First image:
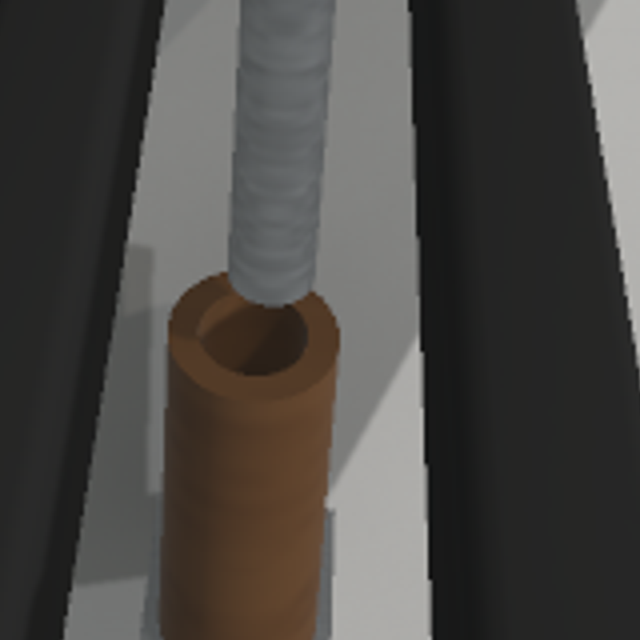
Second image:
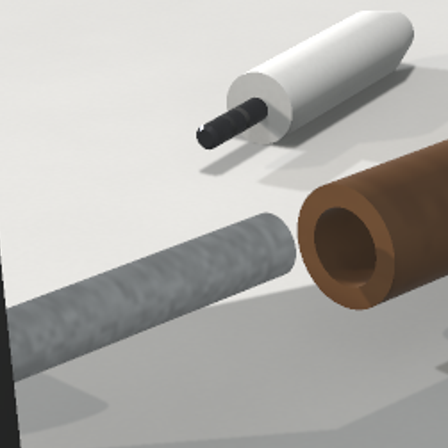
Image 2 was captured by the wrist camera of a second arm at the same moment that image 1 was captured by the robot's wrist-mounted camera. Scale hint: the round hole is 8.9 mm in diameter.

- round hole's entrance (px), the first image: [253, 332]
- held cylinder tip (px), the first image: [271, 272]
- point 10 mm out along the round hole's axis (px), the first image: [258, 239]
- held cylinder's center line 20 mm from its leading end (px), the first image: [283, 67]
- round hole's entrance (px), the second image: [344, 247]
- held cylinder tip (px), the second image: [272, 244]
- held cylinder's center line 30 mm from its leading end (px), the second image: [46, 331]
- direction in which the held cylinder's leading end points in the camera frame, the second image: [0.81, -0.29, 0.51]
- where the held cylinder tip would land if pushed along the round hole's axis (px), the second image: [336, 219]
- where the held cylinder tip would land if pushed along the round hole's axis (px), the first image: [265, 361]
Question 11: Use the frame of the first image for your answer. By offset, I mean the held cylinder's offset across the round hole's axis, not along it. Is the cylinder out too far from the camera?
No
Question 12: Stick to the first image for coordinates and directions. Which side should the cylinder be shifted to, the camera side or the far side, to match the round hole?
The far side, 2.9 mm.
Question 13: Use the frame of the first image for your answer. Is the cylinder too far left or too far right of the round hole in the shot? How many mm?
Right, 1.1 mm
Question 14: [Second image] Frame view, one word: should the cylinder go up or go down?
down
